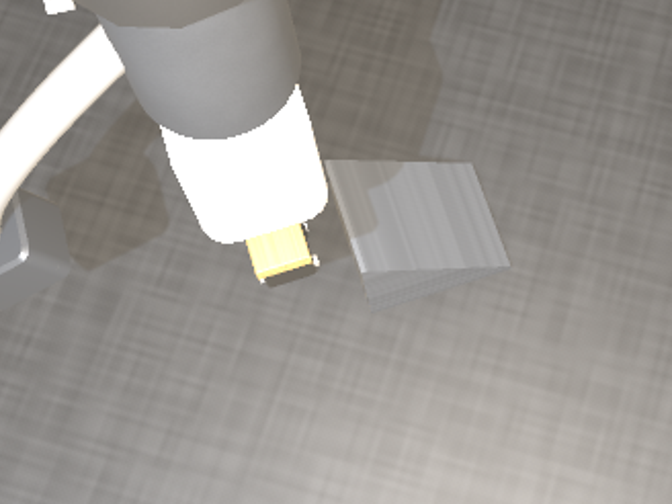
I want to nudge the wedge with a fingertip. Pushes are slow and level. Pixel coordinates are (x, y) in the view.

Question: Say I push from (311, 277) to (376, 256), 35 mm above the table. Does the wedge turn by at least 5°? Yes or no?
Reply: Yes

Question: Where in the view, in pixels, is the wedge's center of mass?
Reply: (400, 230)
